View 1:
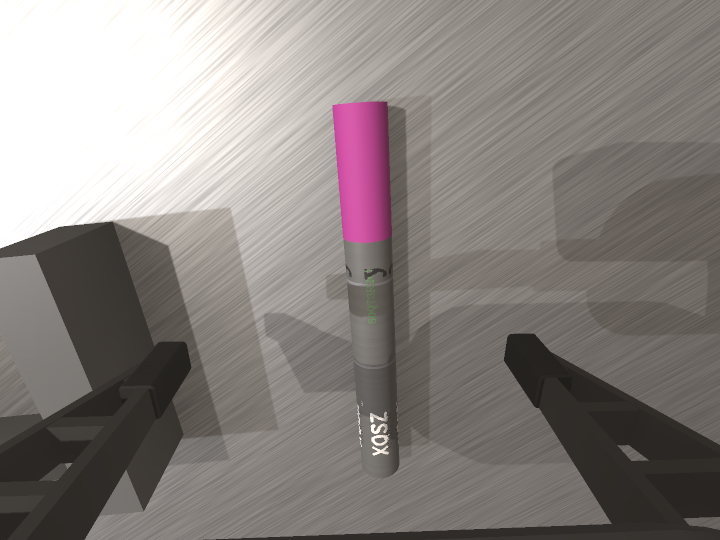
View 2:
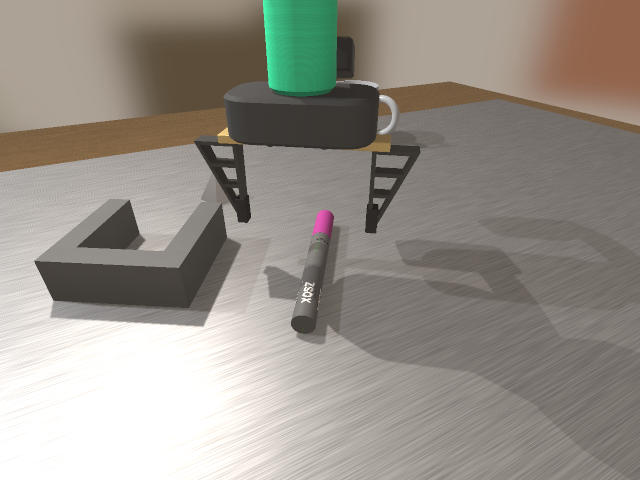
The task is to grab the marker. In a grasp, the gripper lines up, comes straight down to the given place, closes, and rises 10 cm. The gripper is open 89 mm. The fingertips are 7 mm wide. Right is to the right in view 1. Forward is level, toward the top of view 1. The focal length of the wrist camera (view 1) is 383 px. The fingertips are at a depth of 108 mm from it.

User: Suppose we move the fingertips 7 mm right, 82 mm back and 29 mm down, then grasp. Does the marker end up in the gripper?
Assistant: No.

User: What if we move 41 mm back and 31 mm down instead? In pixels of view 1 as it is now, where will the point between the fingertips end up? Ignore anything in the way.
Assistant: (349, 396)

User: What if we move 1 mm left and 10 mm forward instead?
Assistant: (345, 320)
